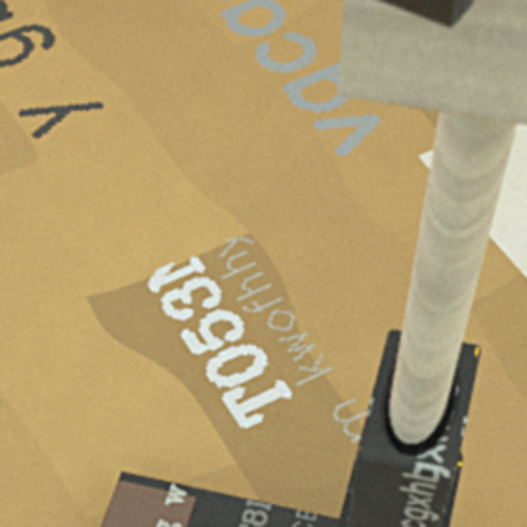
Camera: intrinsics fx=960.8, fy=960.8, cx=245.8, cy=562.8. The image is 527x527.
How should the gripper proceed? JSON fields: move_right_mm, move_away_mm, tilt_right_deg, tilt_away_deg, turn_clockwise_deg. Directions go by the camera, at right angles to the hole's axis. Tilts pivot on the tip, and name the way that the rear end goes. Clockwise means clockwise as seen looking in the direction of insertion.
{"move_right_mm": 0.3, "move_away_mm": -0.5, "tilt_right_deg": 0, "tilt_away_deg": 0, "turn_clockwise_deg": 0}
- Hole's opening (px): (420, 398)
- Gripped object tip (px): (419, 393)
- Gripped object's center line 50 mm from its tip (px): (496, 34)
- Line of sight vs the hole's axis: 36°
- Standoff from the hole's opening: 0.2 mm
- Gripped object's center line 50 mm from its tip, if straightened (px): (494, 35)
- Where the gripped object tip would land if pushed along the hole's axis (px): (419, 394)
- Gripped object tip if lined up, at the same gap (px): (421, 397)
